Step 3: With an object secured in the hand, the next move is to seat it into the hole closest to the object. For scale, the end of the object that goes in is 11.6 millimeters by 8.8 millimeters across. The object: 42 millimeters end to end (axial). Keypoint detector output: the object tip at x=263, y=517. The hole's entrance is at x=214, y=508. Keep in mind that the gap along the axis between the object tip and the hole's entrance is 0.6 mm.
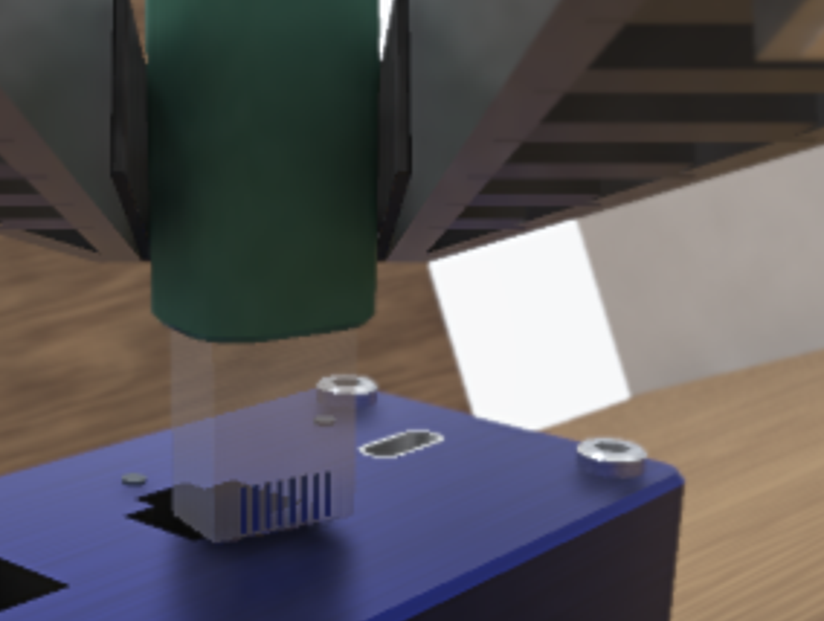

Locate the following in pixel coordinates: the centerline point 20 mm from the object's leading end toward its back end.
x=263, y=250
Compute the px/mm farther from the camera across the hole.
4.4
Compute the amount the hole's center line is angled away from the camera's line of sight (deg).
70
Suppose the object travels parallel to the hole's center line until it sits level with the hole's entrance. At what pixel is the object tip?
x=263, y=525
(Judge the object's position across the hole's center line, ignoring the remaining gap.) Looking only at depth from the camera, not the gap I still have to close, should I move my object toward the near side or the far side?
Toward the far side.
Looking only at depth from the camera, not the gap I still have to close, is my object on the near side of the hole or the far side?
It's on the near side.
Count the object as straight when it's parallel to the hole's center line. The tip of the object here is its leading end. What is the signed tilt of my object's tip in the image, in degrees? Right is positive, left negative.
2°
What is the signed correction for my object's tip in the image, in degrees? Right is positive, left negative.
-2°
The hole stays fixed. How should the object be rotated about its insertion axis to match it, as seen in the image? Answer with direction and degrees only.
counterclockwise 20 degrees
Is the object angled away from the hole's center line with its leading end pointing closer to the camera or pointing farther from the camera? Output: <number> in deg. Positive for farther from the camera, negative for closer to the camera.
1
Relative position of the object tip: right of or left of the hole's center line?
Right
